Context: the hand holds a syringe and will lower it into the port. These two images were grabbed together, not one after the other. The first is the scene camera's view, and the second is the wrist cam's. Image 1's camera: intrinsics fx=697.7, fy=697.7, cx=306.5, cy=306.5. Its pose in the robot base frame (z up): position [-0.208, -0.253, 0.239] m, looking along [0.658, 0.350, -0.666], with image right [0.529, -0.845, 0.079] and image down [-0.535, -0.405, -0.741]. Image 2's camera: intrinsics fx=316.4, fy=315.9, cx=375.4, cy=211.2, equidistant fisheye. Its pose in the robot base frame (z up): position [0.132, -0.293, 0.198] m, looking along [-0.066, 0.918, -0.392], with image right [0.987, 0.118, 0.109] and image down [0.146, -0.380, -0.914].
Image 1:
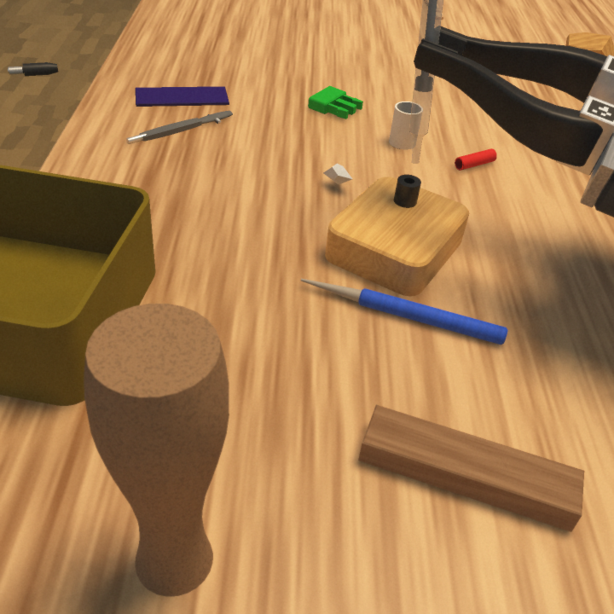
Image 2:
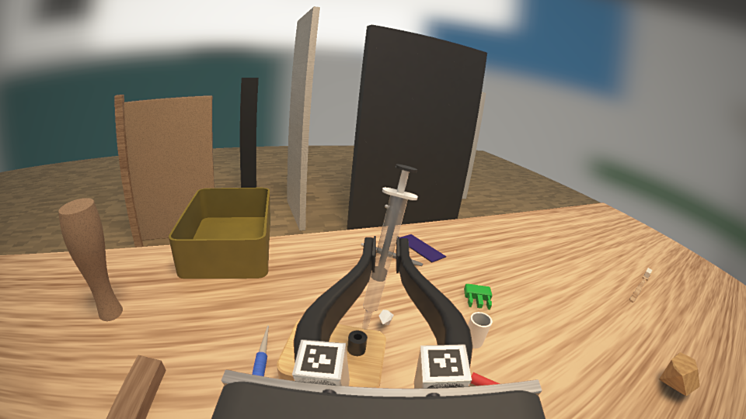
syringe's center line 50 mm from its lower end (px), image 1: (425, 70)
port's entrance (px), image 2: (357, 336)
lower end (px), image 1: (415, 162)
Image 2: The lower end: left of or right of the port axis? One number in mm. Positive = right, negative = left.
+3.9
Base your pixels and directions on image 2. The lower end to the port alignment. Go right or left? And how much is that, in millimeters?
left, 3.9 mm
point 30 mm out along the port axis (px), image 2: (361, 305)
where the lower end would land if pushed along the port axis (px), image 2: (363, 337)
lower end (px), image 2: (364, 327)
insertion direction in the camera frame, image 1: [-0.08, 0.74, 0.67]
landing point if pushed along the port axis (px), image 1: (412, 177)
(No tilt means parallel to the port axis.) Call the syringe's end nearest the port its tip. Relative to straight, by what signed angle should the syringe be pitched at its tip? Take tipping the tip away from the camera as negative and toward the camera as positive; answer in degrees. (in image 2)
-7°
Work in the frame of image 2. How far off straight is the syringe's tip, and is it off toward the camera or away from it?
7°, toward the camera
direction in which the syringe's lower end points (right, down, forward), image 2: [-0.22, 0.94, 0.27]
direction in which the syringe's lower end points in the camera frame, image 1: [-0.02, 0.84, 0.54]
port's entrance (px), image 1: (409, 180)
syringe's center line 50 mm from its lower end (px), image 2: (381, 264)
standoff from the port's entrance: 9.8 mm
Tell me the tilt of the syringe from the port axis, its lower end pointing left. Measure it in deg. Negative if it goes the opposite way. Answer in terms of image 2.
+6
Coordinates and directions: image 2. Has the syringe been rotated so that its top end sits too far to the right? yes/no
yes
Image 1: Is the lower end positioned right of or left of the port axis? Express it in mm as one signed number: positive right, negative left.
+1.1
